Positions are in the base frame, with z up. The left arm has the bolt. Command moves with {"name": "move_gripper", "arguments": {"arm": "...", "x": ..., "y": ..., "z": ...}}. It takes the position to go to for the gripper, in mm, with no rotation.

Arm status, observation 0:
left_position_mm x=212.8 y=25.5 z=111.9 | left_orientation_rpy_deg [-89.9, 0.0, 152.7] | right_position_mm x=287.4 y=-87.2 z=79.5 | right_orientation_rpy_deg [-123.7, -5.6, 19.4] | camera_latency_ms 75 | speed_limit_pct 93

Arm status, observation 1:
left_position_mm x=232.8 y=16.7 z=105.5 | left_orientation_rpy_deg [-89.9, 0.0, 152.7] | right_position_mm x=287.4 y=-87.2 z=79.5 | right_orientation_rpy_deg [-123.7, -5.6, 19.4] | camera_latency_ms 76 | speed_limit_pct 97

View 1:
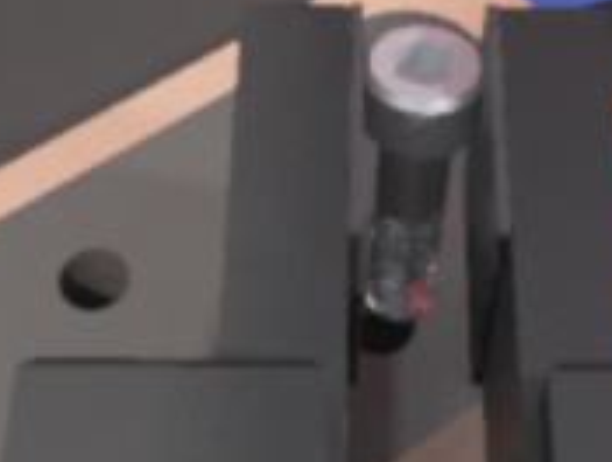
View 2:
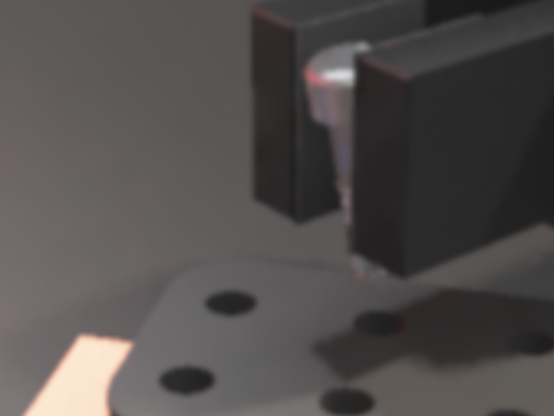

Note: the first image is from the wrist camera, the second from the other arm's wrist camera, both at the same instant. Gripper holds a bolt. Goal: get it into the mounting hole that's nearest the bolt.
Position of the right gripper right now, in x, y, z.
x=287.4 y=-87.2 z=79.5
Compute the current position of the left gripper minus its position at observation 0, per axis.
x=20.0 y=-8.8 z=-6.4
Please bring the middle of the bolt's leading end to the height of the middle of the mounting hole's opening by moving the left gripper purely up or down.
{"name": "move_gripper", "arguments": {"arm": "left", "x": 232.8, "y": 16.7, "z": 98.8}}
